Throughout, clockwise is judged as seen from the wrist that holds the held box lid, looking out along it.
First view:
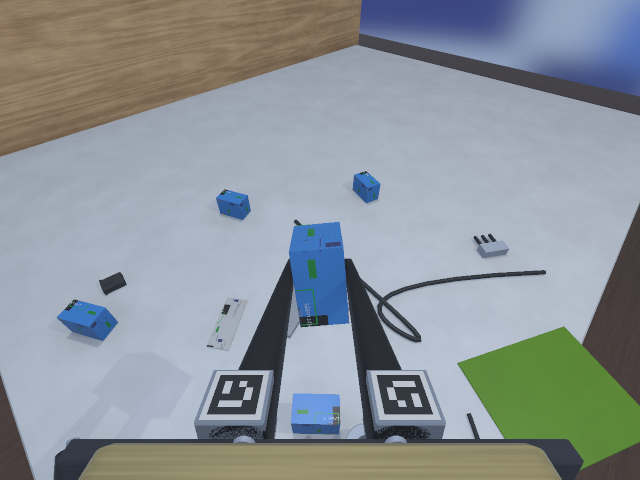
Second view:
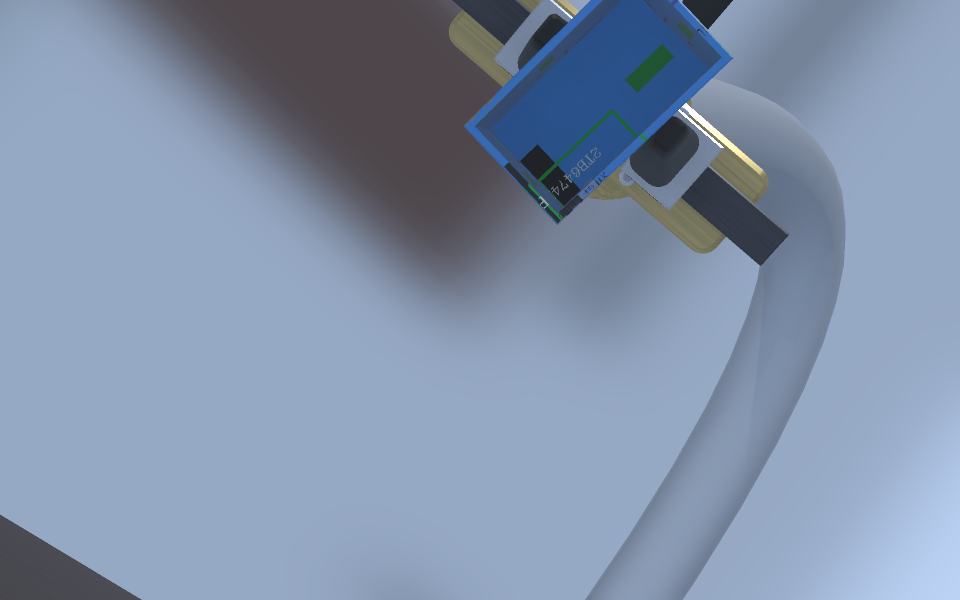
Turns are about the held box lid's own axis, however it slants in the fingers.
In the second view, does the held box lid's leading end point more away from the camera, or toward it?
Toward

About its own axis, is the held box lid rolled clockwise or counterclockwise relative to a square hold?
Counterclockwise

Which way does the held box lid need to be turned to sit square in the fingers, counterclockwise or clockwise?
Clockwise
